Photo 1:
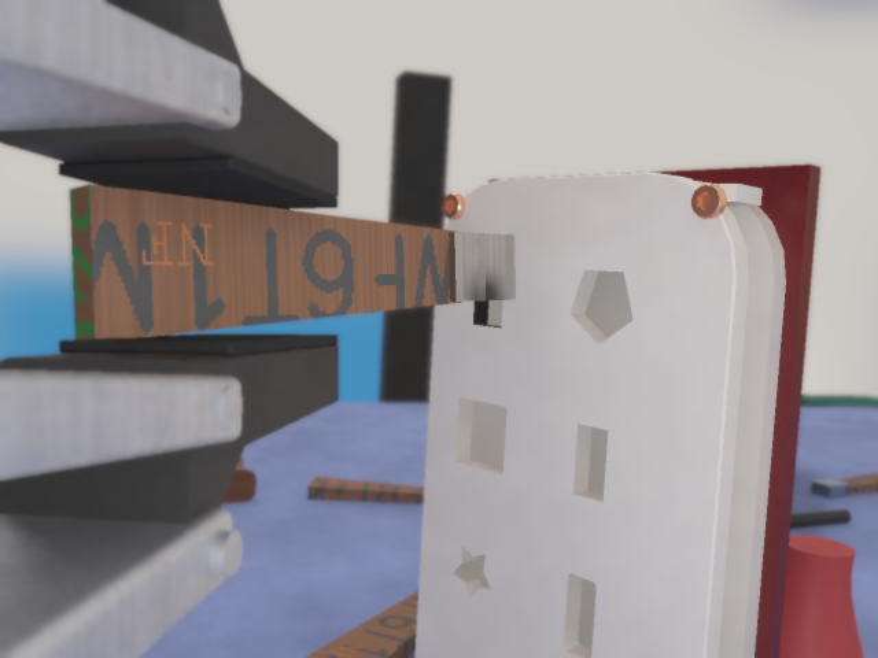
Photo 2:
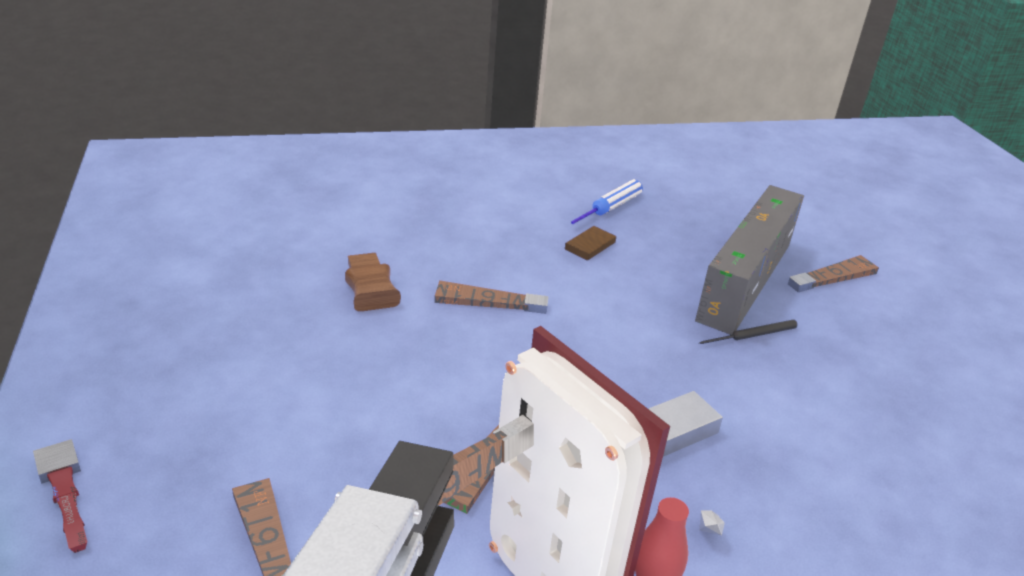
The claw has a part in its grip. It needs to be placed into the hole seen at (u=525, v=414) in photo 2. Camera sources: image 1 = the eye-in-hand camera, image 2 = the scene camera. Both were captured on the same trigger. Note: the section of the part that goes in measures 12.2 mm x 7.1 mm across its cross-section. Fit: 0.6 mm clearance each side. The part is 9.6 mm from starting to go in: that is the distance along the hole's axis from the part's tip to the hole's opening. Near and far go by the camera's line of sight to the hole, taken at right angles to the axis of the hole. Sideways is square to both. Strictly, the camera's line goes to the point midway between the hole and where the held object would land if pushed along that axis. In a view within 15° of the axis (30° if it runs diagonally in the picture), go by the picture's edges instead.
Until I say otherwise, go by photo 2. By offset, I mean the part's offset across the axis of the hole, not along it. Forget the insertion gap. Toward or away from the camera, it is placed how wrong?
Too much toward the camera

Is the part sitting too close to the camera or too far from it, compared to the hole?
Too close

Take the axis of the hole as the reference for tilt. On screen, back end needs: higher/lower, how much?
Higher, 2°

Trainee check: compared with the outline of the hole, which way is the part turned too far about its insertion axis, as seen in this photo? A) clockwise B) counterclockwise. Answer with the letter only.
B

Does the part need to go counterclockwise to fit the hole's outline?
No

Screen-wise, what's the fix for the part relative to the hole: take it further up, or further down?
Take it further up on the screen.

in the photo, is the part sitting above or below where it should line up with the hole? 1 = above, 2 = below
2
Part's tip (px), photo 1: [502, 267]
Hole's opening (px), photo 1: [488, 294]
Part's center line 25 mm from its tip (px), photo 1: [405, 267]
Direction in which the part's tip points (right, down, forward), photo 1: [0.72, -0.04, 0.70]
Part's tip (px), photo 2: [528, 430]
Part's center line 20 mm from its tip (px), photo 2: [491, 452]
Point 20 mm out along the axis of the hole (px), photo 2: [489, 432]
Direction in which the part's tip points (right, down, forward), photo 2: [0.76, -0.35, 0.55]
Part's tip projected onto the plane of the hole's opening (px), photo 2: [545, 420]
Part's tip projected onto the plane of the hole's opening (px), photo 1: [534, 269]
